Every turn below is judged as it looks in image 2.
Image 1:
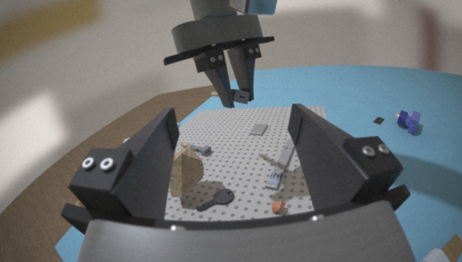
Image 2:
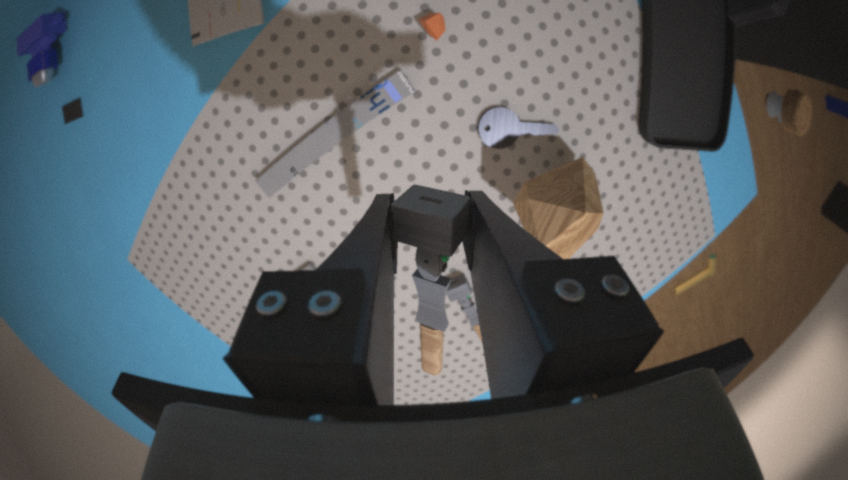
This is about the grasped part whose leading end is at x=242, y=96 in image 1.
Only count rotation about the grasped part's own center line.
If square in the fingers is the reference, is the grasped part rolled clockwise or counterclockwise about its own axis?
clockwise
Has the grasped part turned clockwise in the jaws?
yes
